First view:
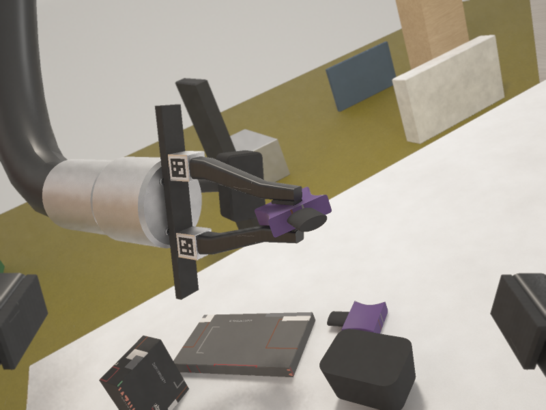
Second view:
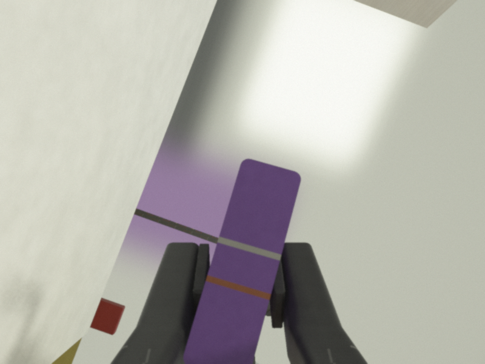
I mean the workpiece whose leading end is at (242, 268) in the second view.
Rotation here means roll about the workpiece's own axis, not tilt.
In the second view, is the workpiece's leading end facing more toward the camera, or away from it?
Away

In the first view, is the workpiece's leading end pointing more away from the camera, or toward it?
Toward

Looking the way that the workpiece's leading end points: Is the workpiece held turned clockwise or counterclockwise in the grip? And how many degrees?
Clockwise, 16°

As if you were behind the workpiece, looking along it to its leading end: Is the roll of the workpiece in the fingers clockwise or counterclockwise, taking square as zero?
Clockwise

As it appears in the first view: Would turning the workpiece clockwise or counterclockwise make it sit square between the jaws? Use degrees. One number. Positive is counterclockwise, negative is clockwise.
-16
